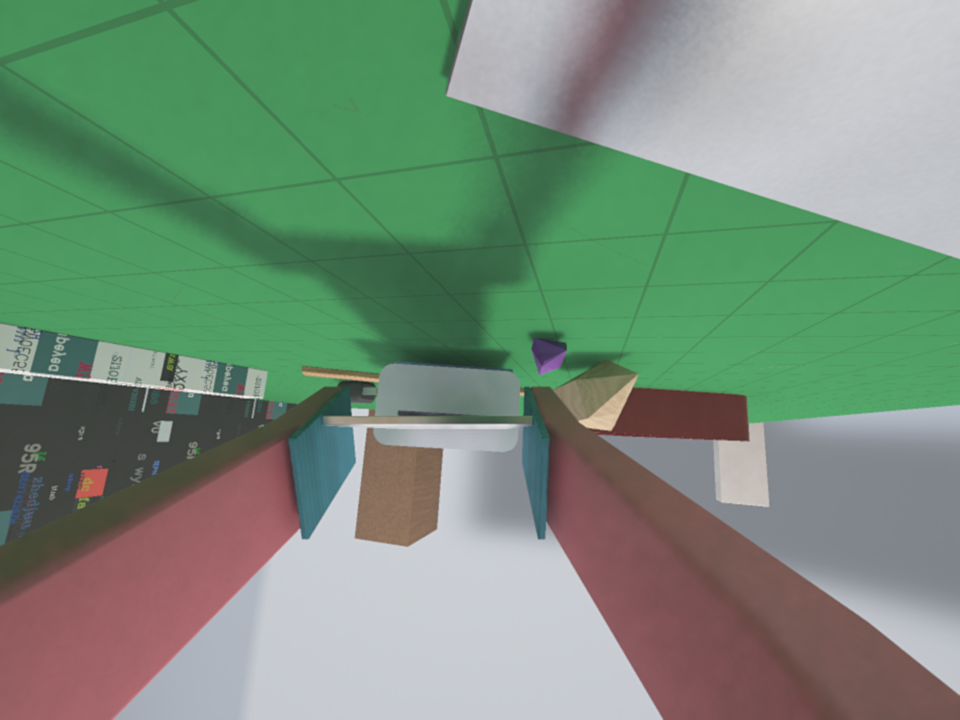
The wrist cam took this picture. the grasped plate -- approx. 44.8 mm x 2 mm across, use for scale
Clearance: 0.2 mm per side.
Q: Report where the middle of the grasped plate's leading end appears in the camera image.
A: [455, 426]
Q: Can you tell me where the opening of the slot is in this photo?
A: [446, 415]
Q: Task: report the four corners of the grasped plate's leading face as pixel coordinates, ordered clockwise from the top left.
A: [407, 424], [504, 424], [504, 429], [407, 429]
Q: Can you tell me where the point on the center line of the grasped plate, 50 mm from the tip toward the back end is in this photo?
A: [446, 424]
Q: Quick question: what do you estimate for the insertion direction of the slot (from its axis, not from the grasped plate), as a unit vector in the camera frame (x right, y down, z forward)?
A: [-0.05, 0.18, 0.98]
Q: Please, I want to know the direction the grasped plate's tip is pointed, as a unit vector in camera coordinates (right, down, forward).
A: [0.00, 0.18, 0.98]
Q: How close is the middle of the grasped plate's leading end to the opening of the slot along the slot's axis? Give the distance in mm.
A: Can't tell exactly when looking along the axis: roughly 0 to 10 mm. A look from the side would settle it.
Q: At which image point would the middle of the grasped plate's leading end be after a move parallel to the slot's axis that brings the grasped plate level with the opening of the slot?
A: [456, 426]
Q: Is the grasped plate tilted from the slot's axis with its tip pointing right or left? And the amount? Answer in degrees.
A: right, 3°
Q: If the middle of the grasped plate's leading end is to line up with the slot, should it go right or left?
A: left
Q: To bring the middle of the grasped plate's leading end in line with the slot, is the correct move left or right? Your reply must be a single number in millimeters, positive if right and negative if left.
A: -4.6
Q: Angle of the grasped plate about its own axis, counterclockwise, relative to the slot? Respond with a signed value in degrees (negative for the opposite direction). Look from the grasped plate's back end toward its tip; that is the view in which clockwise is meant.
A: 3
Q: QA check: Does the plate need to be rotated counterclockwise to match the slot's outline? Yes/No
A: No
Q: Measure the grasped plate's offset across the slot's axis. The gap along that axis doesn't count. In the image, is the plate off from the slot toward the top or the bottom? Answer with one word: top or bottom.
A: bottom
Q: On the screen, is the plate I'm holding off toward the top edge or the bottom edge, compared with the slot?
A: bottom
